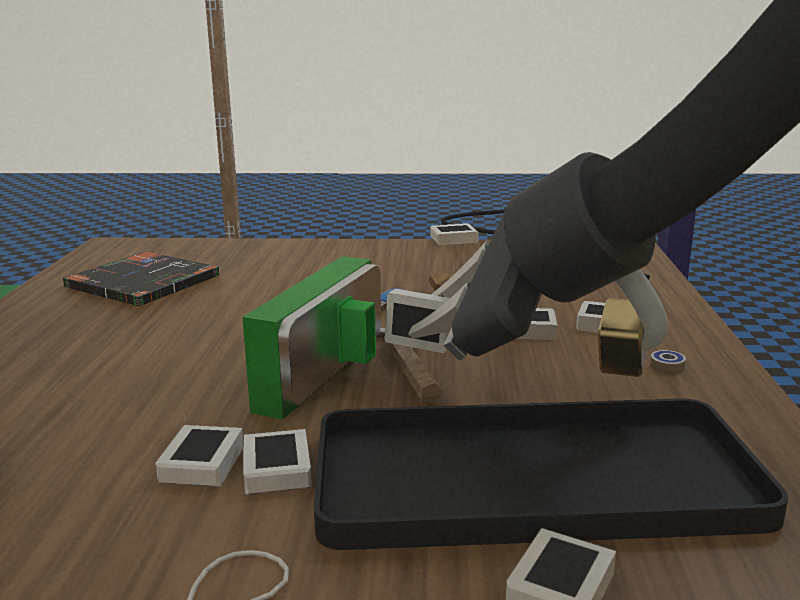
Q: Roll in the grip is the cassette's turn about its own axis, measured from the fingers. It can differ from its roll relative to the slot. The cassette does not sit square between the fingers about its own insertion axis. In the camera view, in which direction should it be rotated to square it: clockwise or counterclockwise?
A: Counterclockwise

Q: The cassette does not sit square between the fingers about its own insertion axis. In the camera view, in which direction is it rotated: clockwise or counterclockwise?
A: Clockwise

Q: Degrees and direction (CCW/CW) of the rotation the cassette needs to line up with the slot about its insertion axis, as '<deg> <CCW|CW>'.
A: 6 CCW

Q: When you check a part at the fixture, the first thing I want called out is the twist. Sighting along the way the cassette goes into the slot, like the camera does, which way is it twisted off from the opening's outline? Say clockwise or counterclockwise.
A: clockwise

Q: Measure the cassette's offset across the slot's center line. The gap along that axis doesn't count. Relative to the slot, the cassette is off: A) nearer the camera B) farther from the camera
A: B

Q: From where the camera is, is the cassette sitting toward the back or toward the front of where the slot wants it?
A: back

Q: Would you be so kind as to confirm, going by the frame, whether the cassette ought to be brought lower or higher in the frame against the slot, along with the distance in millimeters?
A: Lower, 13 mm

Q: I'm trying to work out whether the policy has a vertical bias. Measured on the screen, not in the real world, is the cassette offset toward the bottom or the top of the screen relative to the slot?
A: Top
